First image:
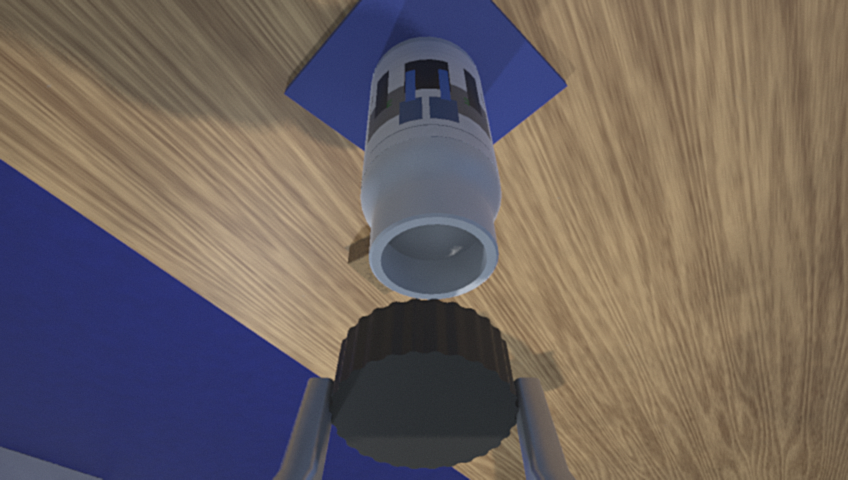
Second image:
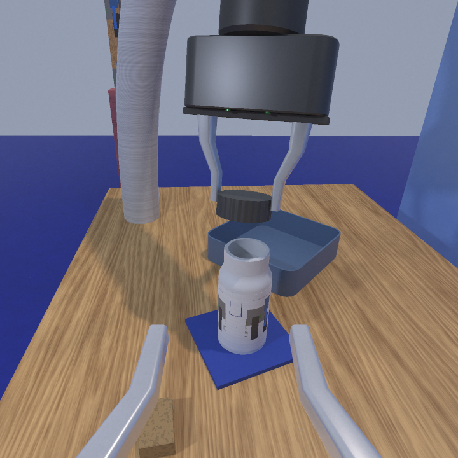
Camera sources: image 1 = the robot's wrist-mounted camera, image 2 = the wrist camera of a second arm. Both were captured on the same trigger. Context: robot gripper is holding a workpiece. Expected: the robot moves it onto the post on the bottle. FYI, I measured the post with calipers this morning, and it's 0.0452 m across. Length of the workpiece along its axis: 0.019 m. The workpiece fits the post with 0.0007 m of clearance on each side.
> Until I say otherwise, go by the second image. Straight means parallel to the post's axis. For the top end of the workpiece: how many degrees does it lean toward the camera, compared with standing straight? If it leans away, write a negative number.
-12°
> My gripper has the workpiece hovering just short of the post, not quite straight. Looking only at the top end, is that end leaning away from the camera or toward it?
Away from the camera.
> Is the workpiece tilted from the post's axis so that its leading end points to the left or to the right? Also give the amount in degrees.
left, 2°
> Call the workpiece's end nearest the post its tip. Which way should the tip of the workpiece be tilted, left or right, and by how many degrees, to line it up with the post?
Right, 2 degrees
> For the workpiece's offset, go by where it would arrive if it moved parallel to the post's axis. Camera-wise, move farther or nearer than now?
Farther
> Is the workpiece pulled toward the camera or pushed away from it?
pulled
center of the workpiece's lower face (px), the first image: (423, 361)
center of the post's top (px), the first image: (434, 261)
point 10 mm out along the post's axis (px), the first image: (435, 284)
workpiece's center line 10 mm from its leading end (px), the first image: (423, 388)
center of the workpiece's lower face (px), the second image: (243, 215)
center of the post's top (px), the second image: (247, 248)
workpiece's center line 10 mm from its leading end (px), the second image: (244, 205)
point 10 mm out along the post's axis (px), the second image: (247, 239)
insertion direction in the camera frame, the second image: [-0.03, 0.88, 0.47]
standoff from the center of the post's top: 36.6 mm
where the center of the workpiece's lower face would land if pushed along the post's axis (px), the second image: (241, 249)
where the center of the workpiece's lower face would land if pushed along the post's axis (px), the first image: (421, 268)
